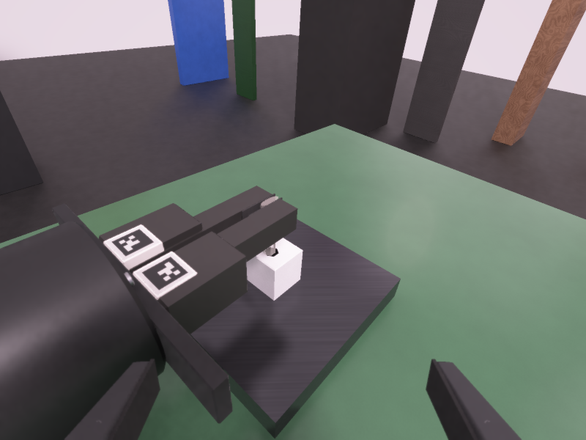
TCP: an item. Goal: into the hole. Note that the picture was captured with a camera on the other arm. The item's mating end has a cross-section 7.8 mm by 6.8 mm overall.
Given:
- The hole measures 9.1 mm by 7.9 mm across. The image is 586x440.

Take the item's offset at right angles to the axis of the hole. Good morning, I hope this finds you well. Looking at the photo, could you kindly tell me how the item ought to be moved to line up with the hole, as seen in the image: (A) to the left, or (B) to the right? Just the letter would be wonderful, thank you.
B
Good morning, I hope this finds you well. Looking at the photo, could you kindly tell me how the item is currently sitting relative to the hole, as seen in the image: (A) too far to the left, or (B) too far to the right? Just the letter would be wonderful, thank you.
A
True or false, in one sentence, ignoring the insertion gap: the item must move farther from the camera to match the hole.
True, it must move farther from the camera.
